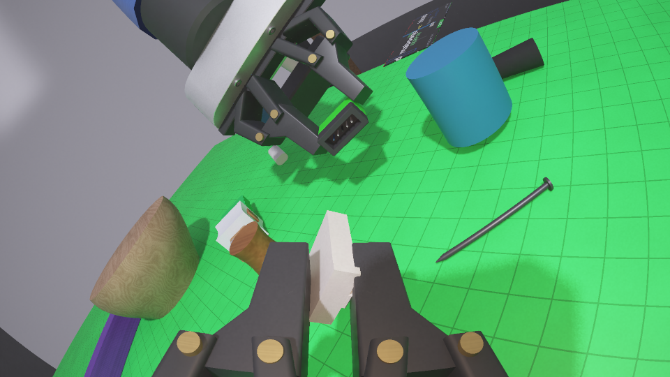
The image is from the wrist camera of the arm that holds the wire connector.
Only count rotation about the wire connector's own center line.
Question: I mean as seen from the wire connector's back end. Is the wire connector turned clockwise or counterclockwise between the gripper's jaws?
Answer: clockwise
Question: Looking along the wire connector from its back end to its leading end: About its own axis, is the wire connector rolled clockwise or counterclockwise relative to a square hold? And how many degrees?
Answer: 18.7° clockwise
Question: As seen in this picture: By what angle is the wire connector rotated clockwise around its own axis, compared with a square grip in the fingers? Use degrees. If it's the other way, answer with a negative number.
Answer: 18.7
